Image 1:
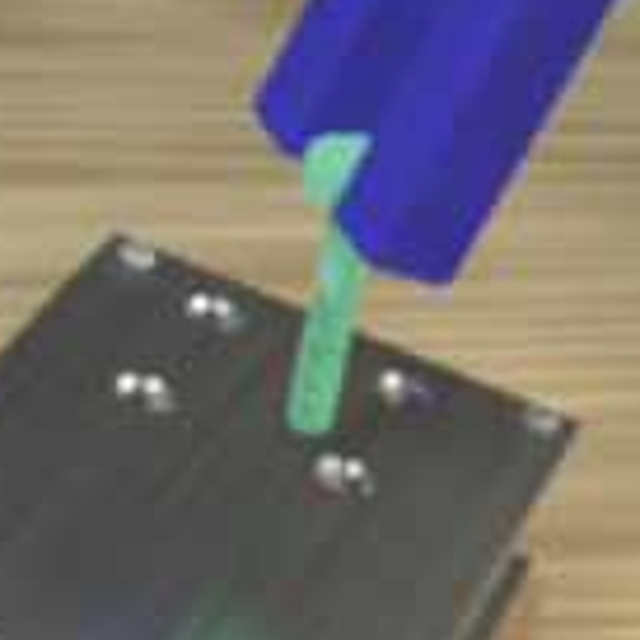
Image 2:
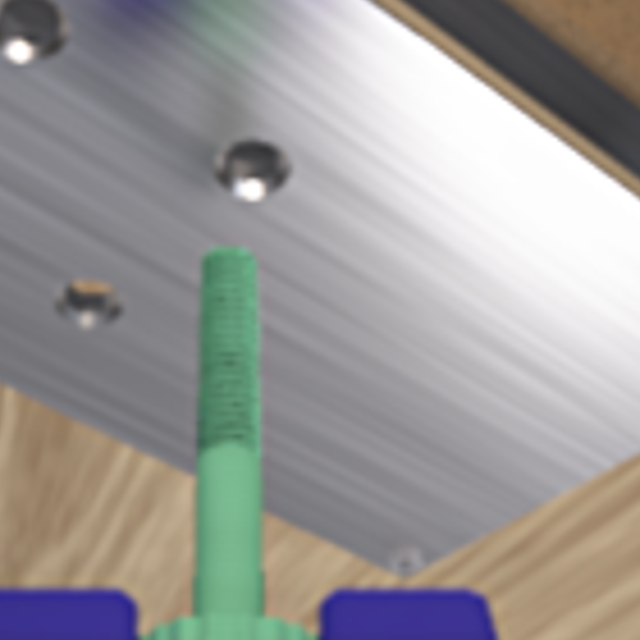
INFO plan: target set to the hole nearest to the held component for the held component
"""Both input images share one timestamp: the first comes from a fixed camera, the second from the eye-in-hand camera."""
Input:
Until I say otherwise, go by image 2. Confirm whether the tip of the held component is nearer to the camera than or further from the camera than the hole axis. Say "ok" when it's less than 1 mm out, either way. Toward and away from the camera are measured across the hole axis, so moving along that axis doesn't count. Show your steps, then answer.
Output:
Image 2: tip at [228, 261], hole at [252, 168]
Image 1: tip at [309, 421], hole at [345, 475]
Let g be the gap along the axis, d the offset away from image 2's camera, and s the offset to the right in image 2
s ≈ -2.6 mm
In image 2 it looks 9.4 mm out along the axis: 0.71 g + 0.7 d + 0.01 s = 9.4
In image 1 it looks 5.4 mm out along the axis: 0.88 g - 0.26 d - 0.4 s = 5.4
Solving: g = 6.9 mm, d = 6.5 mm
Answer: further
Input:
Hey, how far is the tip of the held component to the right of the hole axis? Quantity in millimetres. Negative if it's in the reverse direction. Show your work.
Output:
Tip at [228, 261], hole at [252, 168]
Gap along the axis ≈ 6.9 mm
Pushed straight in, it lands at [228, 210]
Its miss has a component of 24.1 px to the left
Scale that way ≈ 9.2 px/mm
Offset = 24.1 / 9.2 = 2.6 mm
Answer: -2.6
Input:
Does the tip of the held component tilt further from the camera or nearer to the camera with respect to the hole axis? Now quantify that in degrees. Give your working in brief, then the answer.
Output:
If it were straight, the held component would be seen about 50° from end-on
It's seen about 56° from end-on
Its back end leans 56 - 50 = 6° further from the camera, so its tip points nearer to the camera
Answer: 6° nearer
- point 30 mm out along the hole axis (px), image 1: [407, 283]
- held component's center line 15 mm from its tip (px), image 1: [329, 324]
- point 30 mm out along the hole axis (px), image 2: [258, 436]
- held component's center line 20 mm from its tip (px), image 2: [228, 457]
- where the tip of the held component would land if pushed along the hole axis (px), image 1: [295, 464]
